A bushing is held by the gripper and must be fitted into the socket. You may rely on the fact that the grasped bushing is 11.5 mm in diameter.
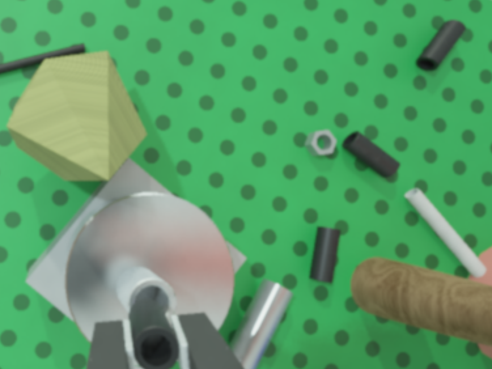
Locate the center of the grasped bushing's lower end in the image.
(146, 317)
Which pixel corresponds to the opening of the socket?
(152, 303)
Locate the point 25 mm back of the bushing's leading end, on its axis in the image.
(154, 344)
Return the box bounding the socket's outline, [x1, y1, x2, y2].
[135, 285, 169, 321]
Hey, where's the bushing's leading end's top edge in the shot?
(146, 298)
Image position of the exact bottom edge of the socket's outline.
(152, 321)
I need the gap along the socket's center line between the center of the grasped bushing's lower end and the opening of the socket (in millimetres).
9 mm
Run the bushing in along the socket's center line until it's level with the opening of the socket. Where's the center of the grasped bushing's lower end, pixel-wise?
(140, 310)
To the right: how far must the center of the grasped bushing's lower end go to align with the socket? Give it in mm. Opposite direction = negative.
4
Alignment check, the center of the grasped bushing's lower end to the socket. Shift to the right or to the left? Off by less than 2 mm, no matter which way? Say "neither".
Right
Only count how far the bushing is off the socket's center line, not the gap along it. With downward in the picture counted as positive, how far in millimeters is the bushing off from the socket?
+2 mm
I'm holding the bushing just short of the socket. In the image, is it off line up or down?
down
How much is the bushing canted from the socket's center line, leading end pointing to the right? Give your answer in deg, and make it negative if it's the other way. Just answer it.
8
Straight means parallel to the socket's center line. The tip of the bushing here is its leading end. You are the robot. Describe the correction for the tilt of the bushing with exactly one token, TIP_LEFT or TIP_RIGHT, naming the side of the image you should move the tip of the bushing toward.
TIP_LEFT
